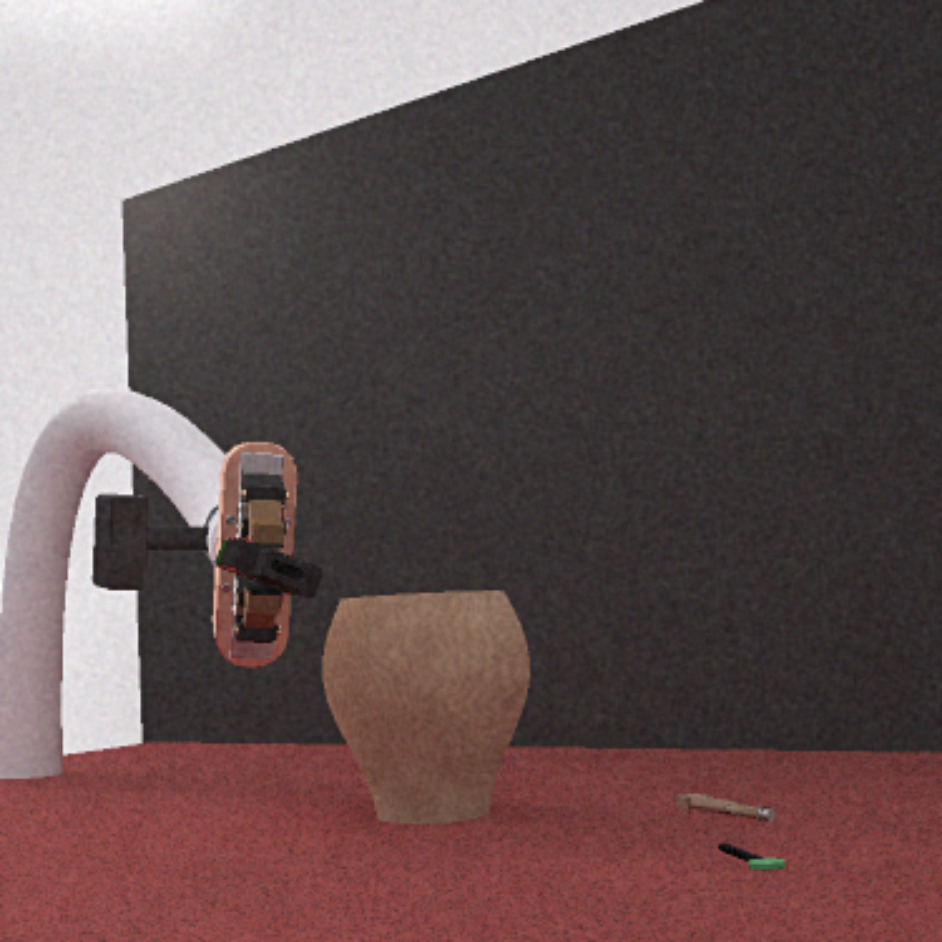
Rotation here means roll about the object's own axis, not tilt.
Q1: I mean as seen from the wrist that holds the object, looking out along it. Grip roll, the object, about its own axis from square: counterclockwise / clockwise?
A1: Counterclockwise
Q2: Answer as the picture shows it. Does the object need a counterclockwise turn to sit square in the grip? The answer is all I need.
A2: Yes
